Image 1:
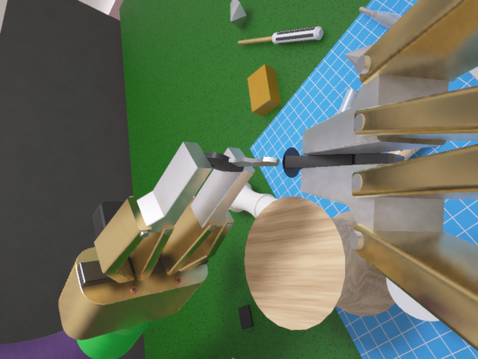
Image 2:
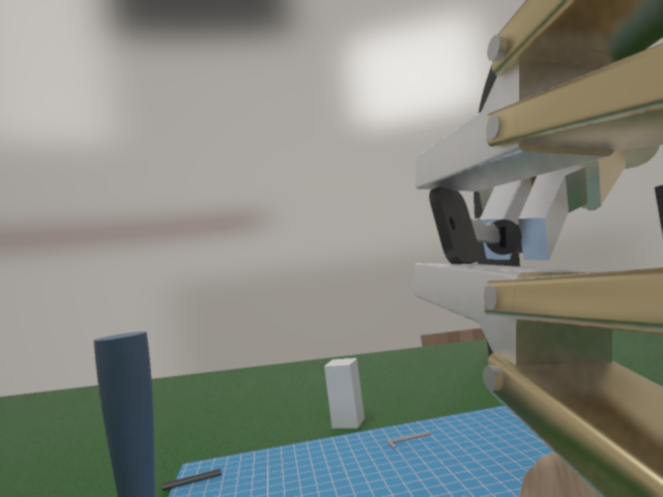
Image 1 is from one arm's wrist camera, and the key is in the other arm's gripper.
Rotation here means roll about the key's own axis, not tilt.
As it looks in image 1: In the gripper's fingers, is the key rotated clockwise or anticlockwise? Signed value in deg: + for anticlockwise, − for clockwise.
-17
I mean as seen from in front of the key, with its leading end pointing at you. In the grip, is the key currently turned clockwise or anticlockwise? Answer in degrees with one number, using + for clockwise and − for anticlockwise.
17
